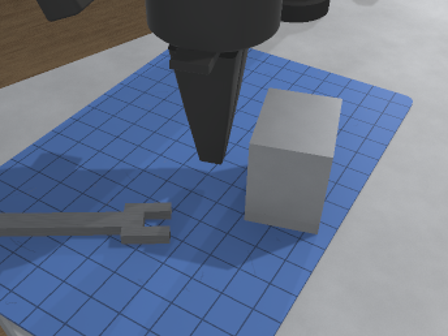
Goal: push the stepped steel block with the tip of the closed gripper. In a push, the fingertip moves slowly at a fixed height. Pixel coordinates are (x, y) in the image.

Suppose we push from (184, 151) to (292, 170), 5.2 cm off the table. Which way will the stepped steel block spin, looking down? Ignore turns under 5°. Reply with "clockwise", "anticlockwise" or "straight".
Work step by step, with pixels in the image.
In the image, it goes mostly right.
The center of mass is at (294, 155). Projected to the push's height, it's at (298, 129).
The push's line passes below the center of mass.
Pushing right, below the center of mass, turns it counterclockwise.
Answer: anticlockwise
